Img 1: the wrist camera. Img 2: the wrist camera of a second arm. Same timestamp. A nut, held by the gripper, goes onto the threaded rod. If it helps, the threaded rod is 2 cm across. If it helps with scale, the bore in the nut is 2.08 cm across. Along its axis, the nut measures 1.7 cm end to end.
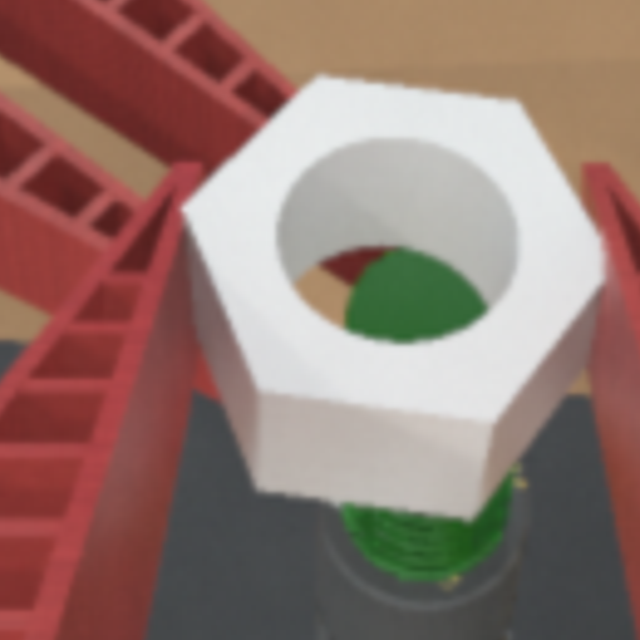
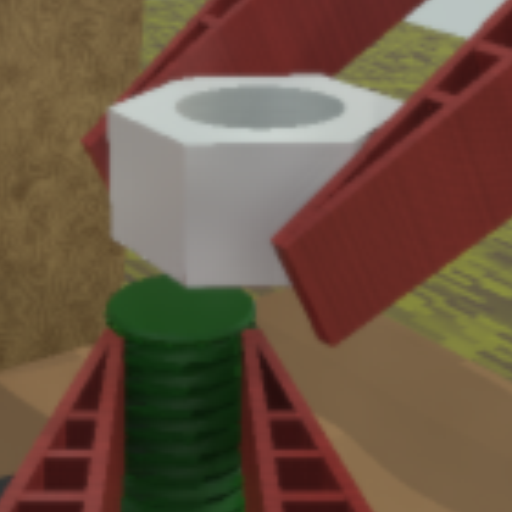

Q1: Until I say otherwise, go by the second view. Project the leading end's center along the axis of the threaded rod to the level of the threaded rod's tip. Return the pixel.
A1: x=258, y=302
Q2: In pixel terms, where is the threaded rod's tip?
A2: x=181, y=302
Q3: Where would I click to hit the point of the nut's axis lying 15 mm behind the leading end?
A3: x=259, y=122
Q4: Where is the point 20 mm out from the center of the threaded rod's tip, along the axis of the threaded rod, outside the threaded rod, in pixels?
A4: x=181, y=153
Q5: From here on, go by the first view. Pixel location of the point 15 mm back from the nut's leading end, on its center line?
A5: x=396, y=248
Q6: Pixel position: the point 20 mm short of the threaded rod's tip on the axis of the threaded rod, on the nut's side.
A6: x=452, y=198
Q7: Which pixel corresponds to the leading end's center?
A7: x=386, y=340
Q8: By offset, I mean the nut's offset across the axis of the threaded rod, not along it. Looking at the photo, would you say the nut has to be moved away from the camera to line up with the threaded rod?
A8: Yes
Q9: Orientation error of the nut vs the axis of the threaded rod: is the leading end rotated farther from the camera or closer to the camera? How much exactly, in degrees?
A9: 0°
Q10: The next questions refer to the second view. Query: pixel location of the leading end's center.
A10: x=259, y=237
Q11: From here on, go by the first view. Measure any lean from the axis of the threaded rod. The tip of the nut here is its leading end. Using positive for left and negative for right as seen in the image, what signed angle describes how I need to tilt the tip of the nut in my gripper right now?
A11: -2°
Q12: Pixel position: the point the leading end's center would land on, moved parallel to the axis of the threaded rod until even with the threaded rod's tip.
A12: x=383, y=390
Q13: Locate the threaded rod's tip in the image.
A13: x=441, y=318
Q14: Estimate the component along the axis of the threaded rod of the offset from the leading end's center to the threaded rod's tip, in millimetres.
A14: 8.9 mm
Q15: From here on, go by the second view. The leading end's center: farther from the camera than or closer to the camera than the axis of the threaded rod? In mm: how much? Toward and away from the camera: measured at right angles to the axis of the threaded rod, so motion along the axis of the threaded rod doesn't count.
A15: farther, 0.5 mm
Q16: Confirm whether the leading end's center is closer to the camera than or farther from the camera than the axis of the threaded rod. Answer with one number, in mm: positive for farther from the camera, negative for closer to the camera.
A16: 0.5
